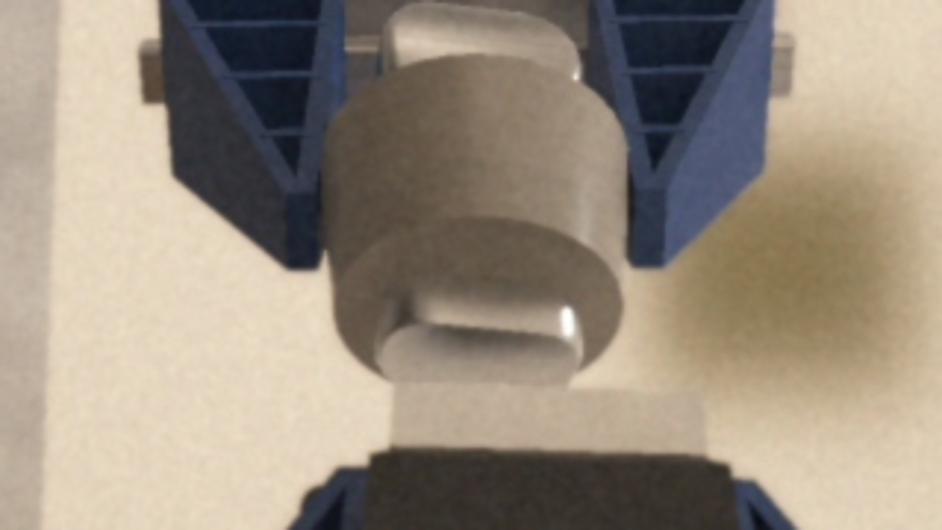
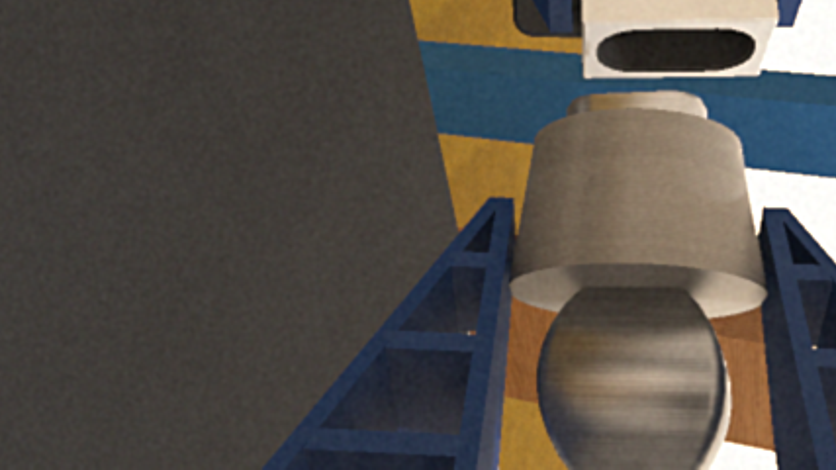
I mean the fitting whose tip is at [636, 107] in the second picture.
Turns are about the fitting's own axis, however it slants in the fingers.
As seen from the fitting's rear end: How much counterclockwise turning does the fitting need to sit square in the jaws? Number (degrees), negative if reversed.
-10
